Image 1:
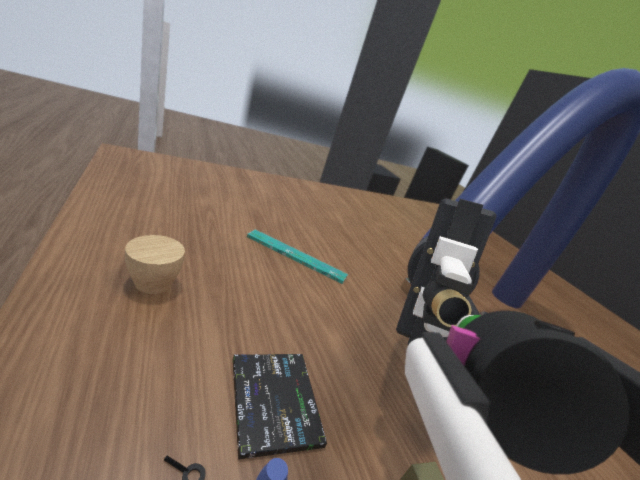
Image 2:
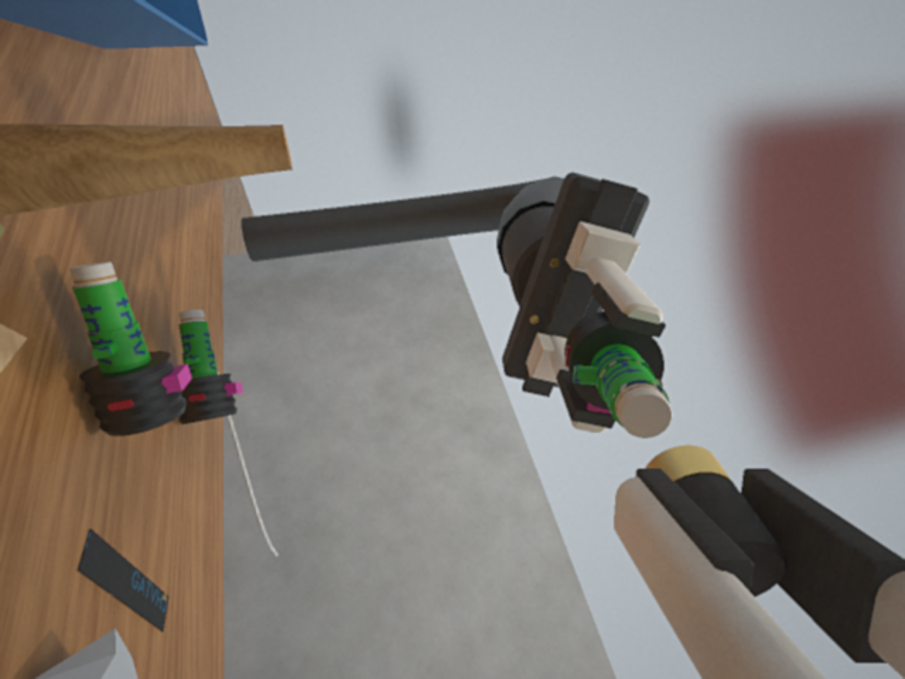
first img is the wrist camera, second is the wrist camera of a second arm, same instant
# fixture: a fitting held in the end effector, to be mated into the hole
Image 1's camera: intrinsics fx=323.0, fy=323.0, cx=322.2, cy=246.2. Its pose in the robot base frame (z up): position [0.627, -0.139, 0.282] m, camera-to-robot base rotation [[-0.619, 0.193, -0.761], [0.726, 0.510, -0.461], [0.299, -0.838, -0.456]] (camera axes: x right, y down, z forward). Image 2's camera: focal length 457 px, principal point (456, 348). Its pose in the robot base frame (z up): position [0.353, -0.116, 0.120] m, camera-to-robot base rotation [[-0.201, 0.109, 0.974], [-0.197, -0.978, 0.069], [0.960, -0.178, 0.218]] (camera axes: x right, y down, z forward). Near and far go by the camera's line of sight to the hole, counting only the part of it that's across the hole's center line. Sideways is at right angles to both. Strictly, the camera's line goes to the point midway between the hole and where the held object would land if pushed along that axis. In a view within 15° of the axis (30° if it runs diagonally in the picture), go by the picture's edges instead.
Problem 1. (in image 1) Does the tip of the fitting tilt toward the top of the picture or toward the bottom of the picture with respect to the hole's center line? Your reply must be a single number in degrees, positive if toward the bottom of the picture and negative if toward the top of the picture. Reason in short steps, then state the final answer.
Tip at (472, 330)
50 mm back along its center line: (512, 369)
If it were straight, that would be at (540, 400)
The difference has a component of 28.0 px toward the top of the picture
At about 2.84 px/mm, that's 28.0 / 2.84 = 9.9 mm
Its rear end leans asin(9.9 / 50) = 11° that way, so its tip points toward the bottom of the picture
=> +11
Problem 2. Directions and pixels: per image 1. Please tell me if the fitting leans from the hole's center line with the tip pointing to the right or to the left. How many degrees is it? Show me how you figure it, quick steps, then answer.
Tip at (472, 330)
50 mm back along its center line: (512, 369)
If it were straight, that would be at (540, 400)
The difference has a component of 28.4 px to the left
At about 3.18 px/mm, that's 28.4 / 3.18 = 8.9 mm
Its rear end leans asin(8.9 / 50) = 10° that way, so its tip points to the right
=> 10° right
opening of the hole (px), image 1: (453, 311)
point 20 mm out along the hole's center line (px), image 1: (469, 327)
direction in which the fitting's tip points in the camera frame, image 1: [0.20, 0.01, 0.98]
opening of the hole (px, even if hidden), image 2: (679, 473)
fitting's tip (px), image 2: (646, 416)
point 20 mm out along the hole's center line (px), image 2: (649, 423)
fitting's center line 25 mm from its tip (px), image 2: (628, 387)
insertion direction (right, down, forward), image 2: [0.00, 0.48, -0.88]
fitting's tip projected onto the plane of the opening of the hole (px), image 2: (680, 473)
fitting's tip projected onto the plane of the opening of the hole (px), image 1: (454, 311)
